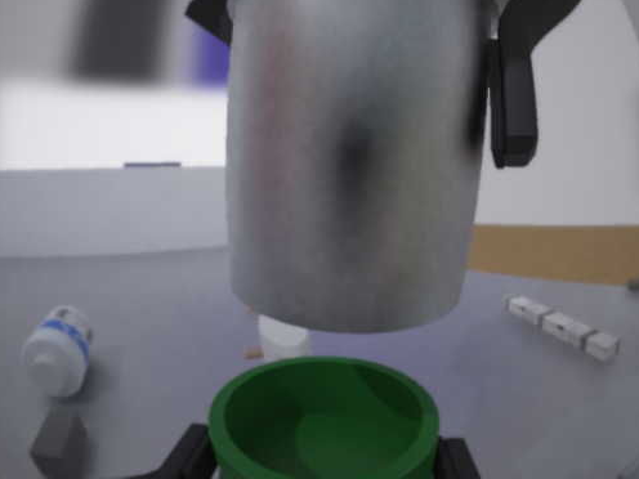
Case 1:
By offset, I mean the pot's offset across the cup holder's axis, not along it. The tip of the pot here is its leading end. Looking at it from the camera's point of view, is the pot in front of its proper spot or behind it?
front
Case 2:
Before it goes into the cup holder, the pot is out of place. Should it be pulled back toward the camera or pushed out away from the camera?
Pushed out
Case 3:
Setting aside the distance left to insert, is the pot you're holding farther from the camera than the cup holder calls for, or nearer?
Nearer
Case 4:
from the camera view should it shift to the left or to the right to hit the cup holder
to the left
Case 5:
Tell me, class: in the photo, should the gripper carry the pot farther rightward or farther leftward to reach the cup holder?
It should carry it farther leftward.
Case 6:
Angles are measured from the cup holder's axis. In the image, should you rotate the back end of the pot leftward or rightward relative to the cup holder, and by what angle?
Leftward, 2.6°
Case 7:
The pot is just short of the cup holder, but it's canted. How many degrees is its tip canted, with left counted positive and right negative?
+2.6°
